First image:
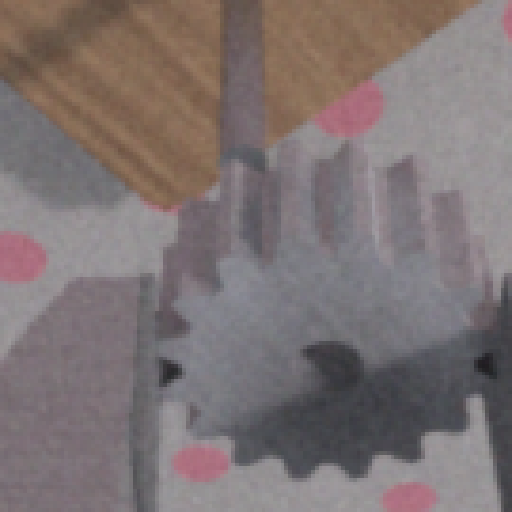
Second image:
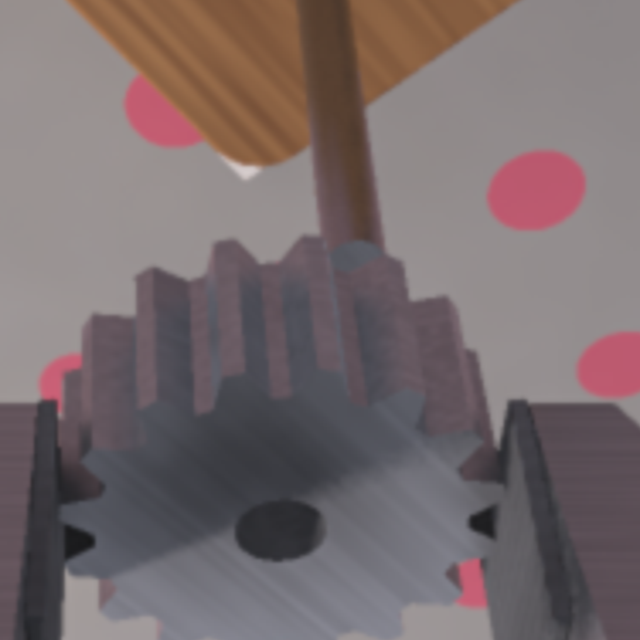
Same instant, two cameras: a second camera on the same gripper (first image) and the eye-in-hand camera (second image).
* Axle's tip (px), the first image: [243, 164]
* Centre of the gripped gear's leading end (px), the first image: [323, 271]
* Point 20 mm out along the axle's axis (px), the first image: [244, 280]
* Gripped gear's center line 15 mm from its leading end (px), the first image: [327, 367]
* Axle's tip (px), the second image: [355, 266]
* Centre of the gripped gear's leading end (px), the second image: [269, 398]
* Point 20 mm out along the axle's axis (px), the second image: [373, 415]
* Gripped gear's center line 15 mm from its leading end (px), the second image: [280, 531]
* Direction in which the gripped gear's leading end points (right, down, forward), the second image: [-0.02, -0.76, 0.64]
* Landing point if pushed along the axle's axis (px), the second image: [260, 264]
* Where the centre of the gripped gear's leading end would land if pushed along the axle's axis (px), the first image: [316, 166]

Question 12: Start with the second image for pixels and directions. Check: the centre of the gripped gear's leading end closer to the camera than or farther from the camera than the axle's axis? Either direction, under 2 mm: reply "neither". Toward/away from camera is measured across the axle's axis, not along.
neither

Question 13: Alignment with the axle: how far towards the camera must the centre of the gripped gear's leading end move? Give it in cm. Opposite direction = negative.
-0.2

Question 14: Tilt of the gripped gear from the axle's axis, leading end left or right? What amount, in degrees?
Left, 1°

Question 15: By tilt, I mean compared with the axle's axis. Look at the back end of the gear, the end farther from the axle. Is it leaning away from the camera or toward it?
Away

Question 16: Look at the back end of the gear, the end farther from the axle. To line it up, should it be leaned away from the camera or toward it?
Toward it

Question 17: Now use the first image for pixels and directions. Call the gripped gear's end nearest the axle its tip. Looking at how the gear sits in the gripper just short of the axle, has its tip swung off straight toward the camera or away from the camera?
Its tip has swung 2° away from the camera.
